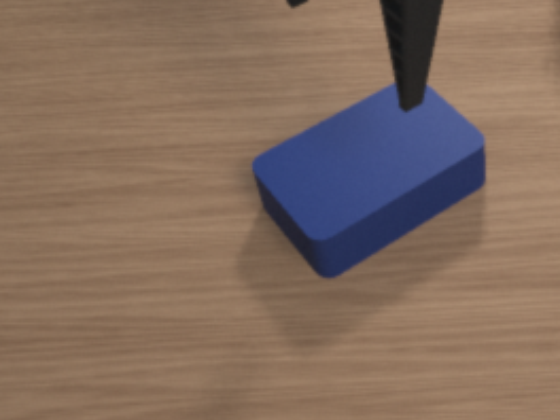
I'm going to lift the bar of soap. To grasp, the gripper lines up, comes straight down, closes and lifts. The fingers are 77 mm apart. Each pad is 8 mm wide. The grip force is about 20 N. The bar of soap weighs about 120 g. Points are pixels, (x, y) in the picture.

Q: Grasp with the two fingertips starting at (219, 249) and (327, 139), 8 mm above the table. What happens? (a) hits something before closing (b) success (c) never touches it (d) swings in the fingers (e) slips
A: e
